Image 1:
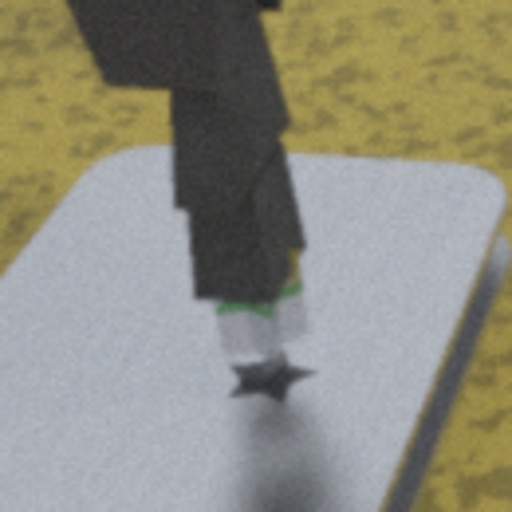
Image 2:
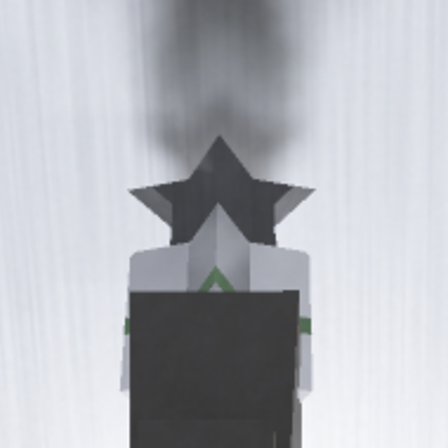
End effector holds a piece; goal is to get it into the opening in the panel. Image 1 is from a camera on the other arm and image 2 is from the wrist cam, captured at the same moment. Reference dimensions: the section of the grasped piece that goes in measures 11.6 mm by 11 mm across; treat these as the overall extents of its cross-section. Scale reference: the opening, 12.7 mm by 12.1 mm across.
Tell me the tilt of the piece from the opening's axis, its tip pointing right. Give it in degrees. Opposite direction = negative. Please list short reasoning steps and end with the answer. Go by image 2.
Tip at (220, 273)
10 mm back along its center line: (217, 379)
If it were straight, that would be at (217, 379)
The difference has a component of 0.0 px right
At about 16.28 px/mm, that's 0.0 / 16.28 = 0.0 mm
Its tail end leans asin(0.0 / 10) = 0° that way
=> 0

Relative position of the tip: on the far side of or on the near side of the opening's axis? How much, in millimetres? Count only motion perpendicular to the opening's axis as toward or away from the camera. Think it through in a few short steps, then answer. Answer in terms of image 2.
Image 2: tip at (220, 273), opening at (222, 214)
Image 1: tip at (262, 338), opening at (268, 377)
Let g be the gap along the axis, d the offset away from image 2's camera, and s the offset to the right in image 2
s ≈ 0.0 mm
In image 2 it looks 3.8 mm out along the axis: 0.62 g + 0.78 d = 3.8
In image 1 it looks 5.0 mm out along the axis: 0.82 g - 0.51 d - 0.25 s = 5.0
Solving: g = 6.1 mm, d = 0.0 mm
=> 0.0 mm
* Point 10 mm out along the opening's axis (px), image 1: (258, 313)
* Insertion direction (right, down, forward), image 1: [0.04, 0.81, 0.59]
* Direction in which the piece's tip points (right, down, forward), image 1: [0.04, 0.81, 0.59]
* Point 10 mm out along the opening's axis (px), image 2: (219, 313)
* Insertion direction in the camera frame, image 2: [0.06, -0.47, 0.88]
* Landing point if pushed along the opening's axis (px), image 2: (222, 214)
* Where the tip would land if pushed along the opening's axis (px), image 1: (268, 377)
